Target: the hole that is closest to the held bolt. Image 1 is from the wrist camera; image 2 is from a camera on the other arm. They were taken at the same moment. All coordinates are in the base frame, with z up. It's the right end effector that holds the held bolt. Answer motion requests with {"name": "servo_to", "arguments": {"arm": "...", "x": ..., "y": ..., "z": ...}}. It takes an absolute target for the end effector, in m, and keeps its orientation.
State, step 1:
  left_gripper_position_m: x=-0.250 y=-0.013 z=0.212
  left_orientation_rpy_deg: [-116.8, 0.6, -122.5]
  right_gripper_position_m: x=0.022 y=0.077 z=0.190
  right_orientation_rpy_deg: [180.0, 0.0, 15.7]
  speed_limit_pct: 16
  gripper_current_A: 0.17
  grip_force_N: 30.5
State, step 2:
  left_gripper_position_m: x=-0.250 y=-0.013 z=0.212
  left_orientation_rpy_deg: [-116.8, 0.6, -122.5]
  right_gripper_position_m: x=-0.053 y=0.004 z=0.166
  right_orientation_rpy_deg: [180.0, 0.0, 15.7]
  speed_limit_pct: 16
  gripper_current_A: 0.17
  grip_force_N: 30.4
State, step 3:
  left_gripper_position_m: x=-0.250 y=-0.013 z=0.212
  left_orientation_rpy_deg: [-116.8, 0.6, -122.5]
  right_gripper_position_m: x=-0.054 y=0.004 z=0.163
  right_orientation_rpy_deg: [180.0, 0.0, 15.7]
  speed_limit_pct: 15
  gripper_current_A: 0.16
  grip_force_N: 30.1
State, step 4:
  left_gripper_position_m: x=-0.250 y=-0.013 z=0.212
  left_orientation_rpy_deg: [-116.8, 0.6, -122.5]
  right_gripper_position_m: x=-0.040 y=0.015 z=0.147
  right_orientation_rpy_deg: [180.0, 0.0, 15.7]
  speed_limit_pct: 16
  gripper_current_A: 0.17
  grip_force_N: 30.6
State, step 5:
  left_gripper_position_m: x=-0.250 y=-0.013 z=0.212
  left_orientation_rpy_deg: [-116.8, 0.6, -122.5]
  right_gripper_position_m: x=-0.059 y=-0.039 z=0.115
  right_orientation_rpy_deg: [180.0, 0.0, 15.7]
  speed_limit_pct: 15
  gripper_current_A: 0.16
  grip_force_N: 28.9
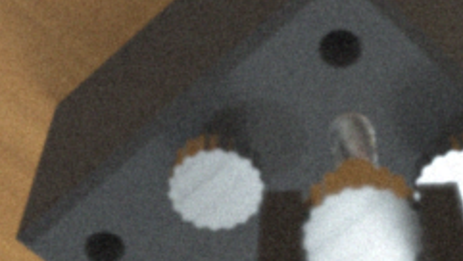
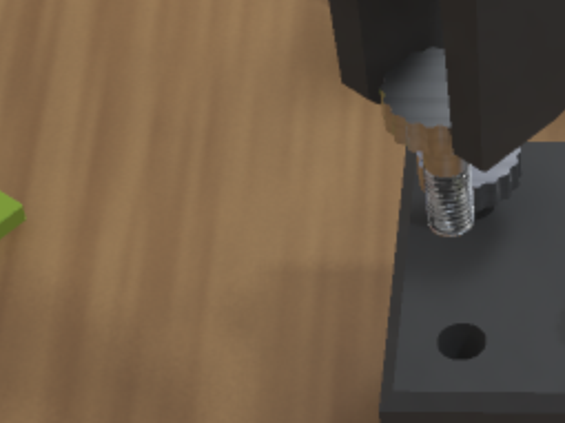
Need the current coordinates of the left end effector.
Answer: x=-0.250 y=-0.013 z=0.212
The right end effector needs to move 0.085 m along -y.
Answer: {"name": "servo_to", "arguments": {"arm": "right", "x": -0.059, "y": -0.124, "z": 0.115}}
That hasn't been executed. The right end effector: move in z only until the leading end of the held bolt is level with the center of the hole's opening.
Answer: {"name": "servo_to", "arguments": {"arm": "right", "x": -0.059, "y": -0.039, "z": 0.093}}
